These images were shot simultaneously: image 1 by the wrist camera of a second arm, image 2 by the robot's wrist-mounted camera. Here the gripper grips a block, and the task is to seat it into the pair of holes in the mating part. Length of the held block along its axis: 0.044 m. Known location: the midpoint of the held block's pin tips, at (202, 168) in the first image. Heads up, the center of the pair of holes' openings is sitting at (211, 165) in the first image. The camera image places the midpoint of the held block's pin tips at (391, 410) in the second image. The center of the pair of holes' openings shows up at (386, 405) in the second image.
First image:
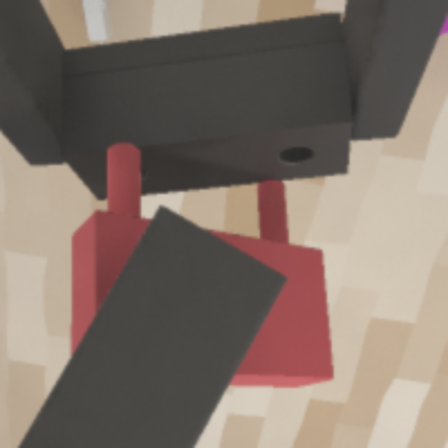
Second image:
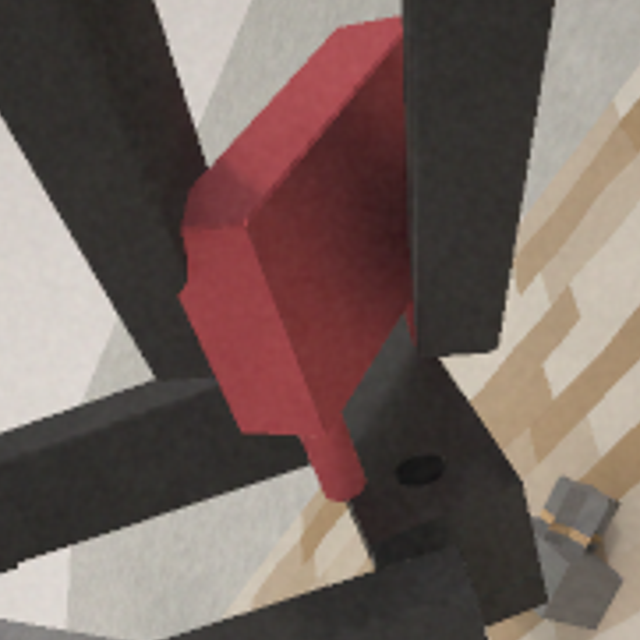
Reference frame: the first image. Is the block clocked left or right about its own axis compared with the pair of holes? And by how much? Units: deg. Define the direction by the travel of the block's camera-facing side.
right, 40 deg

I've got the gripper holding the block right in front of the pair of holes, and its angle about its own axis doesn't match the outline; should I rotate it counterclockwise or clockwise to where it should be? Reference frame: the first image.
Rotate it 40° counterclockwise.

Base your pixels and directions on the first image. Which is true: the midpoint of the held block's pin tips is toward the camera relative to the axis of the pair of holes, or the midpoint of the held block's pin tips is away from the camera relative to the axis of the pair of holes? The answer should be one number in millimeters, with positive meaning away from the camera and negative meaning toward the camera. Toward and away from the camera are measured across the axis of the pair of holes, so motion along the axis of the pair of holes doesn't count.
0.6

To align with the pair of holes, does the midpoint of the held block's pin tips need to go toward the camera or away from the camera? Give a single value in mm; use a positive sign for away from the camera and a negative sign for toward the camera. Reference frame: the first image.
-0.6

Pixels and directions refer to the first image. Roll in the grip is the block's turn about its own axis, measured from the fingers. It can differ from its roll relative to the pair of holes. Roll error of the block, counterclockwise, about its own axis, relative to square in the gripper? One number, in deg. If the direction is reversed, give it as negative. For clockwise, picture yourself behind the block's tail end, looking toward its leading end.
-25
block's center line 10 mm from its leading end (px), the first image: (204, 213)
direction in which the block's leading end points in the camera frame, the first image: [-0.05, -0.97, 0.24]
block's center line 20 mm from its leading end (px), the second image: (353, 290)
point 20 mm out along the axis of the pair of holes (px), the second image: (347, 286)
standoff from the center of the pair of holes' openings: 0.2 mm
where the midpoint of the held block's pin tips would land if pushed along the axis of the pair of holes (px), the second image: (392, 411)
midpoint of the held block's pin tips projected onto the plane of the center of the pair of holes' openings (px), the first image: (202, 167)
